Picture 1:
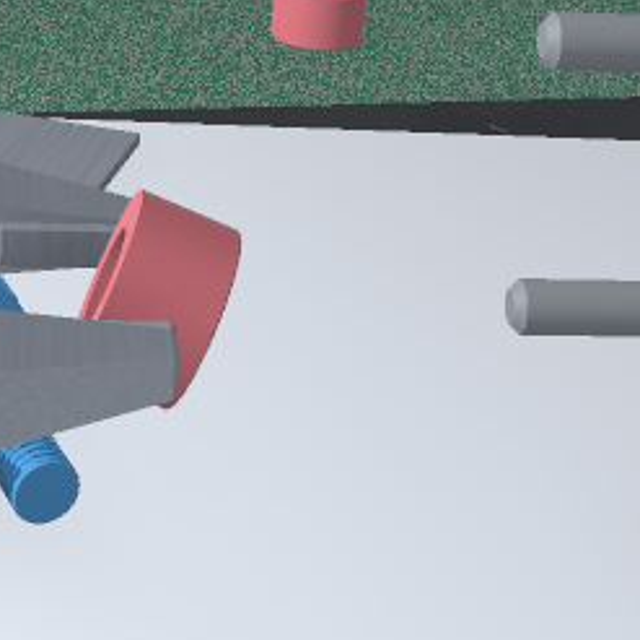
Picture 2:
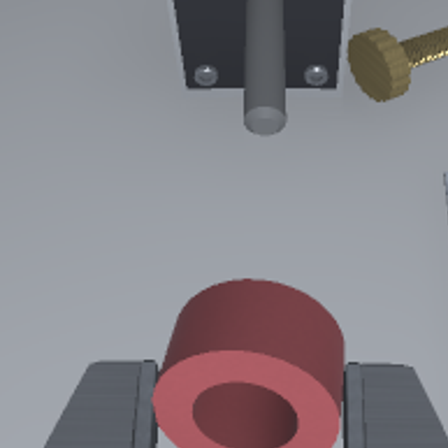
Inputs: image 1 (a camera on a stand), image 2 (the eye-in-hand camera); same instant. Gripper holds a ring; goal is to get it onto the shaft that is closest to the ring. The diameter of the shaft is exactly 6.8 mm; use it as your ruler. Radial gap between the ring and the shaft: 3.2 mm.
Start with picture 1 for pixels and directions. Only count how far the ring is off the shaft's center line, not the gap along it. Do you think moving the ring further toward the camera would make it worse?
No
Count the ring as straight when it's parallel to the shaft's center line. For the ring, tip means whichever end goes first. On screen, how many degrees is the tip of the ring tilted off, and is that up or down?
22°, down
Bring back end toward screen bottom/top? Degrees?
Toward screen bottom, 22°
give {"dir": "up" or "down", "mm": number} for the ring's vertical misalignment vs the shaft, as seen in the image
{"dir": "down", "mm": 2.3}
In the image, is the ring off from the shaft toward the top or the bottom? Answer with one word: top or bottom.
bottom
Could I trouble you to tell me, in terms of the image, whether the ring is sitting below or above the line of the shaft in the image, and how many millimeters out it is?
Below, 2.3 mm
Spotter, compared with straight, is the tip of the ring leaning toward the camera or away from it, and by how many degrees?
Away from the camera, 4°
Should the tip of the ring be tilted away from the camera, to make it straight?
No
